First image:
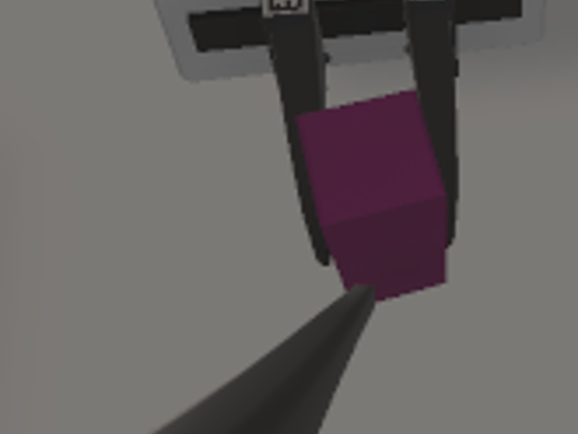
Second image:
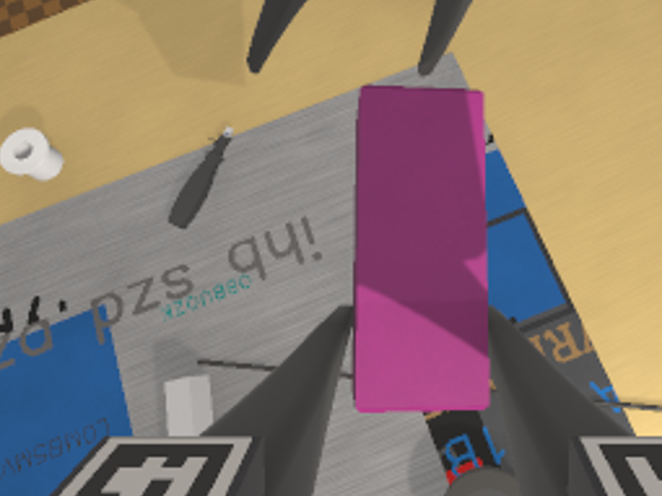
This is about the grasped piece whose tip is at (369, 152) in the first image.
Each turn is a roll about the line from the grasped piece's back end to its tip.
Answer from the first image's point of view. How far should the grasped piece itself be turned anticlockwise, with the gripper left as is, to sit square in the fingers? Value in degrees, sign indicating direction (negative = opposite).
-7
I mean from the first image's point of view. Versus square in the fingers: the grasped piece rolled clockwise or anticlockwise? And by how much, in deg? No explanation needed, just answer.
Anticlockwise, 7°
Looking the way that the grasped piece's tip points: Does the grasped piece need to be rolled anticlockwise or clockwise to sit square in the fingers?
Anticlockwise
